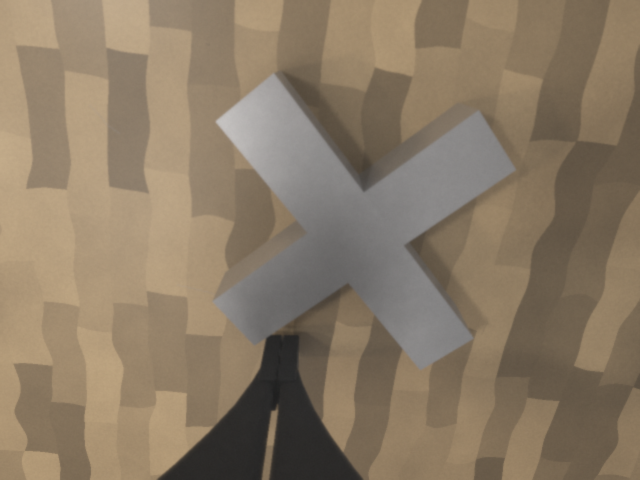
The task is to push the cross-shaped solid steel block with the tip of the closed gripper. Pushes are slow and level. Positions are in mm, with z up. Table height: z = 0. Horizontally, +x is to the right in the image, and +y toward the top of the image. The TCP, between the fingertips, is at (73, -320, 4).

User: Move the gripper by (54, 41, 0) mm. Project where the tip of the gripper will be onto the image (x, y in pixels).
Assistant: (467, 227)

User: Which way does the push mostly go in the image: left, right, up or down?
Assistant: right

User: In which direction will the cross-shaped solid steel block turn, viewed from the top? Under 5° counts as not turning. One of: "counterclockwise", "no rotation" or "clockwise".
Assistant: counterclockwise

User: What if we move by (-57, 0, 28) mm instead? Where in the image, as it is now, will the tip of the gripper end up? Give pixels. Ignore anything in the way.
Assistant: (62, 409)

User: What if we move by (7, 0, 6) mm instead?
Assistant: (304, 361)
